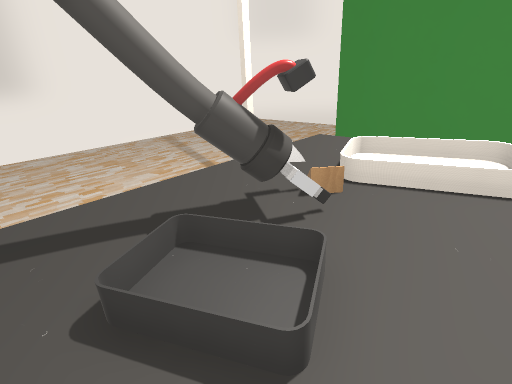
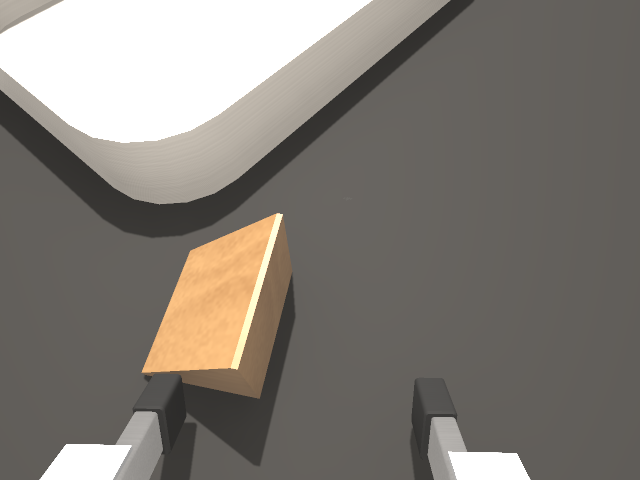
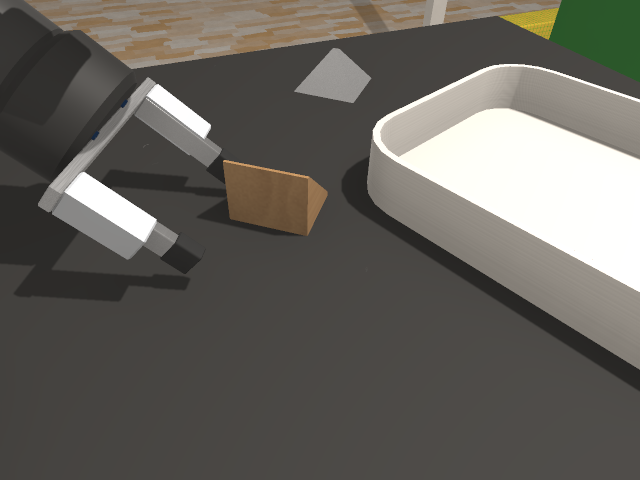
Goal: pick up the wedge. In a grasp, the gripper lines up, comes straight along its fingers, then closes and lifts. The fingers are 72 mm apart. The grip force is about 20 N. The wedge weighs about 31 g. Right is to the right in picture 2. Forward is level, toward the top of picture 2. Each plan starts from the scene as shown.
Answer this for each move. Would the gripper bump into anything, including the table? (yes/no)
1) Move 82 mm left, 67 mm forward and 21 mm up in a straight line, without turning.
yes
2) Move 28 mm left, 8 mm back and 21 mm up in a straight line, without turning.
no
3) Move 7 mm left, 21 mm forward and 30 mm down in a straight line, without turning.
yes
